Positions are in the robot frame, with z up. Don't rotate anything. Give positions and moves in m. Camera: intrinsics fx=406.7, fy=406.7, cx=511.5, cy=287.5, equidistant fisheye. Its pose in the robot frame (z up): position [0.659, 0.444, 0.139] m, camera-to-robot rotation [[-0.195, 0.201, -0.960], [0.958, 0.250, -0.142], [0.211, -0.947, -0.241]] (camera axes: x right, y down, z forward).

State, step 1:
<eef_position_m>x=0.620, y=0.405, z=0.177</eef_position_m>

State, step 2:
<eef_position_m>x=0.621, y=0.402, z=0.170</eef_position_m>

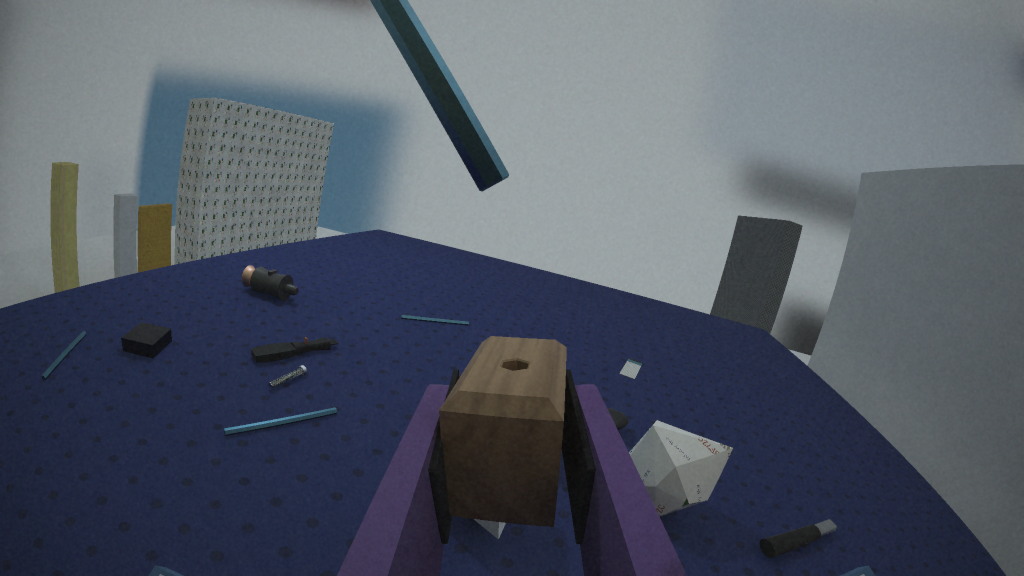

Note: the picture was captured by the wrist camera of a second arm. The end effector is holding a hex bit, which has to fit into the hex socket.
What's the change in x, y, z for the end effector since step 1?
x=0.001, y=-0.003, z=-0.007

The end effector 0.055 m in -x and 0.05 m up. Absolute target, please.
x=0.566, y=0.402, z=0.220

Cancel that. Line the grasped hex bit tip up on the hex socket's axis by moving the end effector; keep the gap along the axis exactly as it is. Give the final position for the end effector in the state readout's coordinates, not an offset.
x=0.615, y=0.403, z=0.170
